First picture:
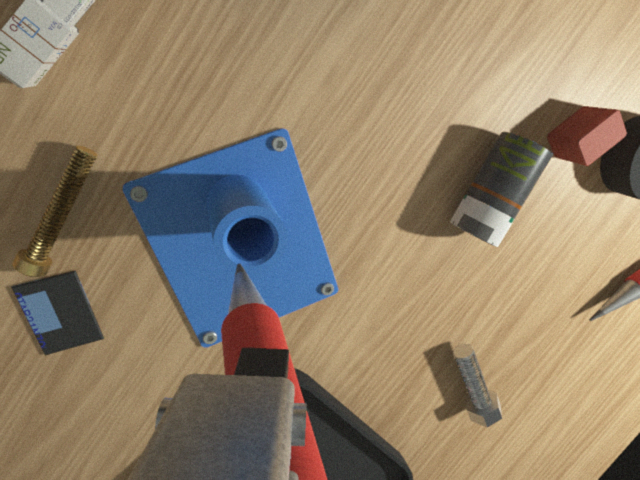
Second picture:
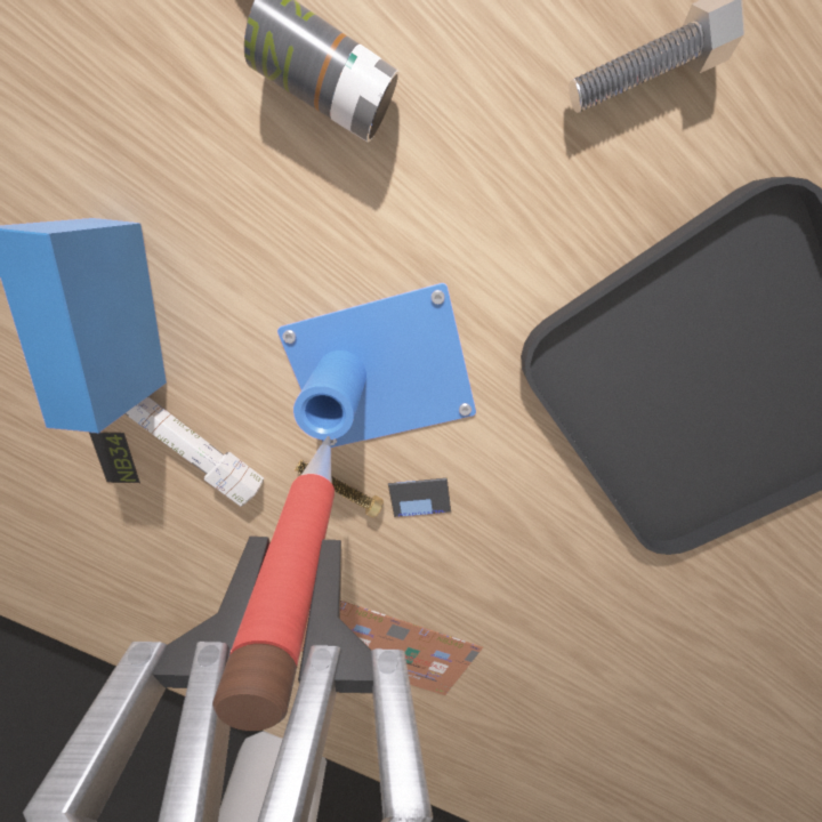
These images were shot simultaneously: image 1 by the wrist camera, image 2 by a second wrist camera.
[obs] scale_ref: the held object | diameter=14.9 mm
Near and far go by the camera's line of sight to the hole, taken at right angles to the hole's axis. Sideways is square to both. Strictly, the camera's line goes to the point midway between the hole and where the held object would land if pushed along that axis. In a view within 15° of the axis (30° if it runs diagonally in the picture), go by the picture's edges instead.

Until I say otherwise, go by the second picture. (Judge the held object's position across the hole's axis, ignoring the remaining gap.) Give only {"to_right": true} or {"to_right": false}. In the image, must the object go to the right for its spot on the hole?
{"to_right": false}

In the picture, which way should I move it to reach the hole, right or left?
left

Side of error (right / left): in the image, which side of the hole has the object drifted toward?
Right

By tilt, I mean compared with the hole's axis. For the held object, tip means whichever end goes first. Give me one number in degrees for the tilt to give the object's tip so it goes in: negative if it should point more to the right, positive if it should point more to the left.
-2.9°

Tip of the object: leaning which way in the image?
Left

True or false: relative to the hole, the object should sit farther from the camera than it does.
False
